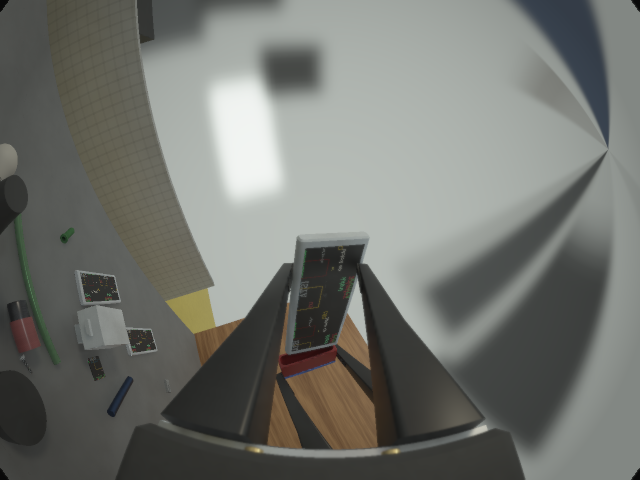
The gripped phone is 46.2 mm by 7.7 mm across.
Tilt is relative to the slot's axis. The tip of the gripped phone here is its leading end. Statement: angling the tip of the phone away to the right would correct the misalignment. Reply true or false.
true
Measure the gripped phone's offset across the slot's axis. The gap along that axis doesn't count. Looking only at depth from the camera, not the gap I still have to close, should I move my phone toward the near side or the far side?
Toward the near side.
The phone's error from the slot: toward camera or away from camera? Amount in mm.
Away from camera, 2 mm.
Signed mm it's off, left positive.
-4 mm
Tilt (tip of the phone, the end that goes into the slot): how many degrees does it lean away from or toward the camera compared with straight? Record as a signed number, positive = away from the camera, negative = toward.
-6°
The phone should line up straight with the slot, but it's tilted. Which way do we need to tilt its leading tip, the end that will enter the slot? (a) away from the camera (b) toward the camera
a
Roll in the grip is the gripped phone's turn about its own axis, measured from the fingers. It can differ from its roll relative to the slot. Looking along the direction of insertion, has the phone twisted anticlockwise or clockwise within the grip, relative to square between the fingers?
anticlockwise
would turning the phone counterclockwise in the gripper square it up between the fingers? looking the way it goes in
no
